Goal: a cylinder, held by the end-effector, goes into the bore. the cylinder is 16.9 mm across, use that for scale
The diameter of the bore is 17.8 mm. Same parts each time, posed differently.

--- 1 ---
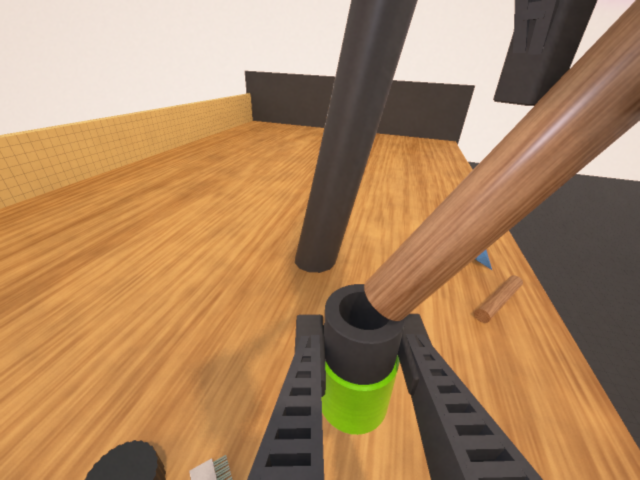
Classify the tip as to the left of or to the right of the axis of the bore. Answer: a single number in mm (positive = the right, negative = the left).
6.1

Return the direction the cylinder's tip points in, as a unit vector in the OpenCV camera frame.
[-0.51, 0.69, 0.51]

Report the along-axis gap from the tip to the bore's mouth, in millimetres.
5.2

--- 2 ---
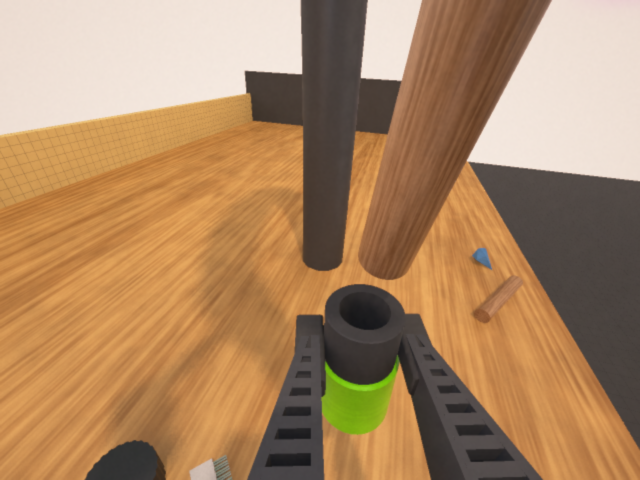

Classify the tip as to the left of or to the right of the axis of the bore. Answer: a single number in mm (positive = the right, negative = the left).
3.7

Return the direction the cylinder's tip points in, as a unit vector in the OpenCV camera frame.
[-0.05, 0.62, 0.78]

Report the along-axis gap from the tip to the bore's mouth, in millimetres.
19.5

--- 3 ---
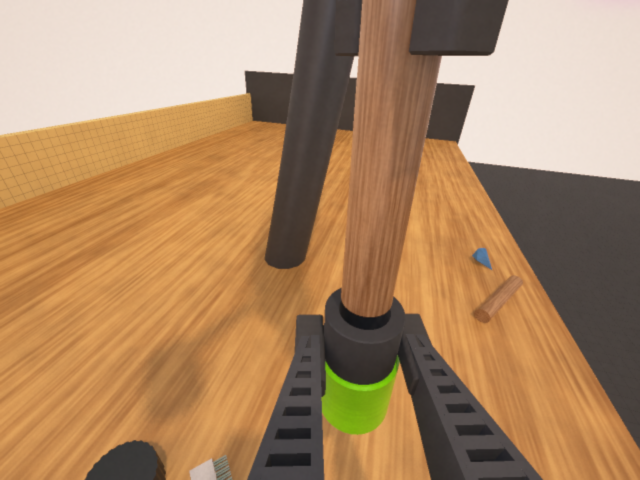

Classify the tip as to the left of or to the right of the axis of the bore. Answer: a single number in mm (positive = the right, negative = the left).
0.0

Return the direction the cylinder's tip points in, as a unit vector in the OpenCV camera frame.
[-0.02, 0.85, 0.53]

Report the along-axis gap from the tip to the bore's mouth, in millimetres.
5.4
